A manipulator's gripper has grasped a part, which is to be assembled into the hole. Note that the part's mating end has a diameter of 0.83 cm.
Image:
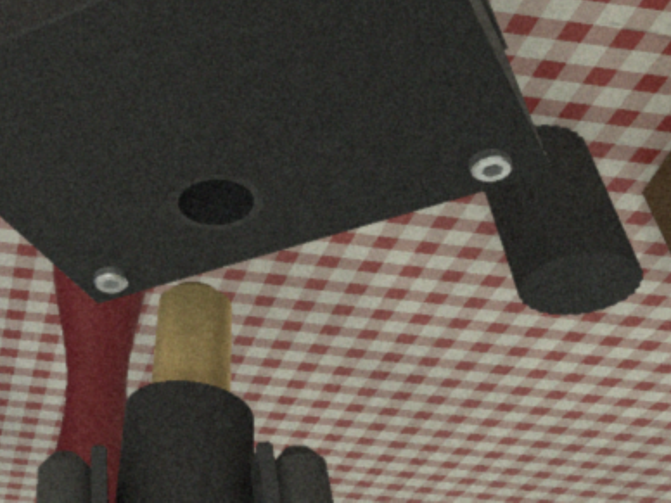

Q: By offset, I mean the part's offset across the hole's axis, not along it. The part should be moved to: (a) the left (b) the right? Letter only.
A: b

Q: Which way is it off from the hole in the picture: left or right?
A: Left

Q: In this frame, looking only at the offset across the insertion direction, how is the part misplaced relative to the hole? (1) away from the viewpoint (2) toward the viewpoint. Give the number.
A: 1

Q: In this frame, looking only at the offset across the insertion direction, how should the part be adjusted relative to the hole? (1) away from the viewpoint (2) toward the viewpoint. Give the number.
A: 2

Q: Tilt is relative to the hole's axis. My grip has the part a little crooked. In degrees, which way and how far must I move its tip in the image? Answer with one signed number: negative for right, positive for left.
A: 5.1°

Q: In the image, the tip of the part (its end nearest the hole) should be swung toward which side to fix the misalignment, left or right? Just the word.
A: left

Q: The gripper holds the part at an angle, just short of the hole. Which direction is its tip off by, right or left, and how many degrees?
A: Right, 5.1 degrees

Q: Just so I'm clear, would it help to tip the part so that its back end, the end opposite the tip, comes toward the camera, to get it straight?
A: No

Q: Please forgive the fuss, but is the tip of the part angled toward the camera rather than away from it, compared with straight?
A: No

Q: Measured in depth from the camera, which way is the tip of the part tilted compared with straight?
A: Away from the camera
